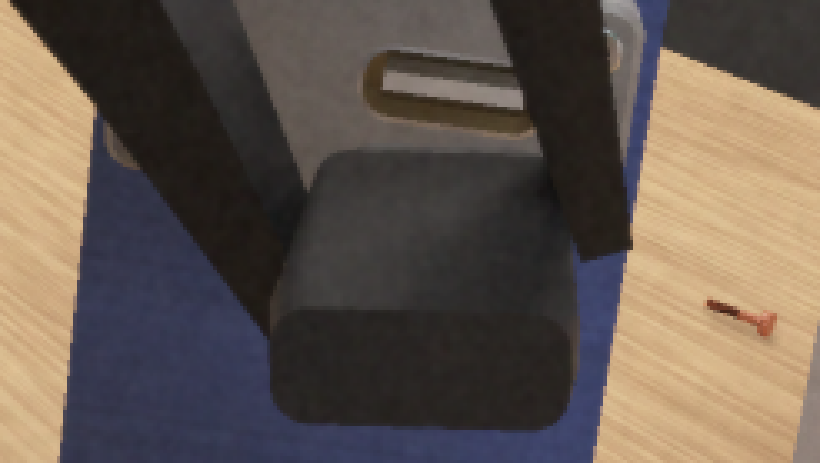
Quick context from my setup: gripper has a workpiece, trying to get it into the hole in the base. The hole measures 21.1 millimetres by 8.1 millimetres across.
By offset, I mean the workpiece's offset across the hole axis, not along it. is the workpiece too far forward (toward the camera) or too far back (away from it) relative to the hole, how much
too far back, 1.9 mm

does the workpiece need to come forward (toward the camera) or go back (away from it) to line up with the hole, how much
forward, 1.9 mm

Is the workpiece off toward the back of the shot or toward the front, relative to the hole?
Toward the back

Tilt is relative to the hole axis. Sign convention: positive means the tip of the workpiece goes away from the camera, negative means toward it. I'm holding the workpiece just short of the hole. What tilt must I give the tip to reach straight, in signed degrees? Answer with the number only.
-3

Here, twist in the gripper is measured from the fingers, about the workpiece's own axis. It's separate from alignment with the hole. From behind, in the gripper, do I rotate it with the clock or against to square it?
against

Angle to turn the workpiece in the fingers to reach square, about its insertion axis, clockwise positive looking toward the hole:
-18°

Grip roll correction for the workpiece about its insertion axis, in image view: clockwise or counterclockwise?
counterclockwise

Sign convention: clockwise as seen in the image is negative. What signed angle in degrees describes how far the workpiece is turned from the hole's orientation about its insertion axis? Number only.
7

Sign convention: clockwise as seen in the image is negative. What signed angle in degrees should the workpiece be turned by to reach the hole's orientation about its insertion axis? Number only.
-7
